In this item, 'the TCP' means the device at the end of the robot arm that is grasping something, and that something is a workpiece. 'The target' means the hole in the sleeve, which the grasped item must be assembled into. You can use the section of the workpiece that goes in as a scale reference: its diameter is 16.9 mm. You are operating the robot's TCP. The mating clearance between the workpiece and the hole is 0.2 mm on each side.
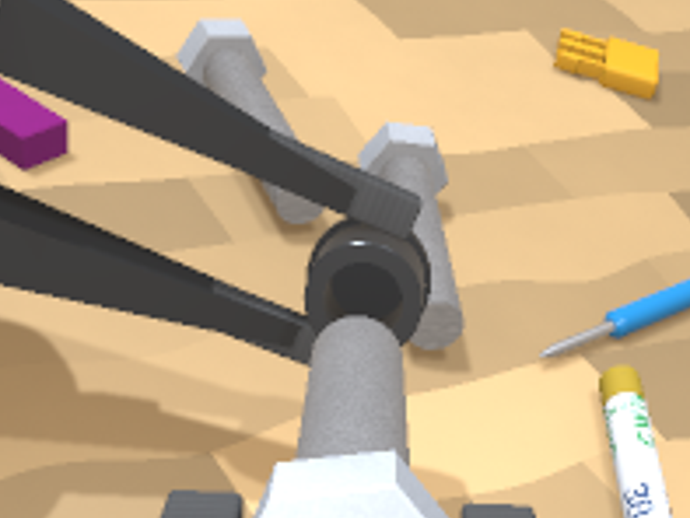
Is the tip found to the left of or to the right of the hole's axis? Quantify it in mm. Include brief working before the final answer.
Tip at [357, 361], hole at [363, 302]
Gap along the axis ≈ 41.3 mm
Pushed straight in, it lands at [371, 302]
Its miss has a component of 7.9 px to the right
Scale that way ≈ 4.68 px/mm
Offset = 7.9 / 4.68 = 1.7 mm
Final answer: 1.7 mm right
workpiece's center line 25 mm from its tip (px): [355, 408]
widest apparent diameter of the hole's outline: 81 px
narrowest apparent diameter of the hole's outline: 77 px
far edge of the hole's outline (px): [353, 339]
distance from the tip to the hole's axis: 1.7 mm
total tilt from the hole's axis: 3°
